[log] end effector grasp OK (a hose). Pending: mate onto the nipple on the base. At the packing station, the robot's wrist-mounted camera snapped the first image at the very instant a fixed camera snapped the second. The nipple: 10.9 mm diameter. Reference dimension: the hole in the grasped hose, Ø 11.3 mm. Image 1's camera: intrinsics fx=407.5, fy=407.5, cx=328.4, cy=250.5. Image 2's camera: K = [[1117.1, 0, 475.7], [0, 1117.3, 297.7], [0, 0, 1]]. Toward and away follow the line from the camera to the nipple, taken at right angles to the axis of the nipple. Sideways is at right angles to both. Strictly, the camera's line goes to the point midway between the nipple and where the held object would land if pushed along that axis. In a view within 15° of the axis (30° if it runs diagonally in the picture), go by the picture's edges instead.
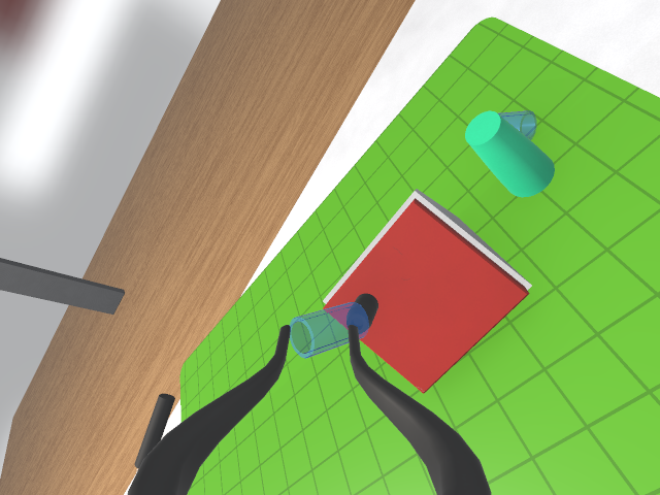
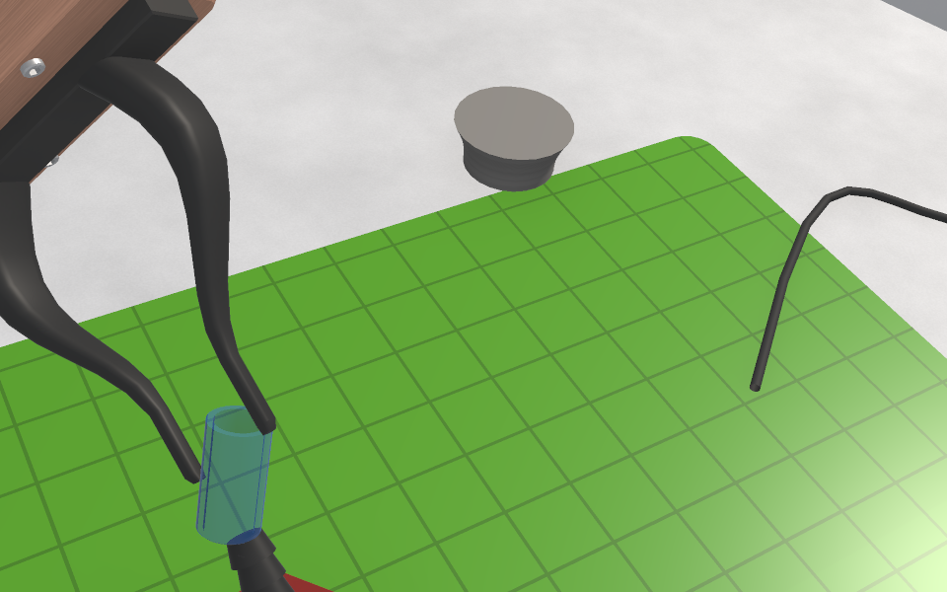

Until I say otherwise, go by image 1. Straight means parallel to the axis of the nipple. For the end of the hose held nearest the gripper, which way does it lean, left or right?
left
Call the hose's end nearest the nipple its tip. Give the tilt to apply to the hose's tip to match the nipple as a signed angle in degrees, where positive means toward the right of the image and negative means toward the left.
-31.3°
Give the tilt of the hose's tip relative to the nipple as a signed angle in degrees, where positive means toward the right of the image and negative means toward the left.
+31.3°
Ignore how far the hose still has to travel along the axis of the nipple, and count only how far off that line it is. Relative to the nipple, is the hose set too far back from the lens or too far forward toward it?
Too far forward toward the lens, 3 mm.
